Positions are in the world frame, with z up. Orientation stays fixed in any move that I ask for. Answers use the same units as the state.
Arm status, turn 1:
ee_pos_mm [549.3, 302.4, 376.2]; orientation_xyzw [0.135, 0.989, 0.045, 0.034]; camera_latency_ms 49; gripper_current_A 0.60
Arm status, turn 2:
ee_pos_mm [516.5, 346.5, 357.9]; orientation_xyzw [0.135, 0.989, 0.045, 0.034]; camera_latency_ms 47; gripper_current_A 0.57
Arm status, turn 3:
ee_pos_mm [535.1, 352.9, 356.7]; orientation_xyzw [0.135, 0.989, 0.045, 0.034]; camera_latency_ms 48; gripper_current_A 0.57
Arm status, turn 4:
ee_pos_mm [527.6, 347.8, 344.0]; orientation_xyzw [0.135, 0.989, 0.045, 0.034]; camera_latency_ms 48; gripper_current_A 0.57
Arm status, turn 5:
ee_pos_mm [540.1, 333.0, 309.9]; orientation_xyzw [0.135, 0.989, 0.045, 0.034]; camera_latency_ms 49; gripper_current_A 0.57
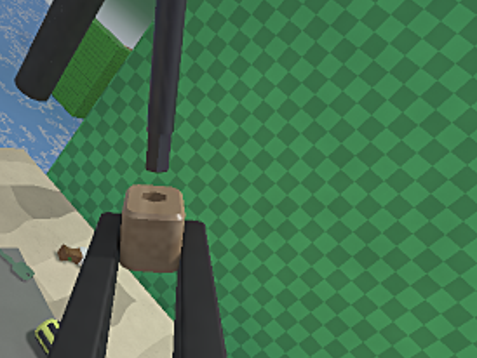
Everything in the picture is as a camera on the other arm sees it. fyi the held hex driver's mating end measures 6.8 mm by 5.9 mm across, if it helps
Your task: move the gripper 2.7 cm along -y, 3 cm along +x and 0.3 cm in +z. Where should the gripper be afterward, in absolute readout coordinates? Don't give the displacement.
[570.1, 306.0, 312.9]
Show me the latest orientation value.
[0.135, 0.989, 0.045, 0.034]
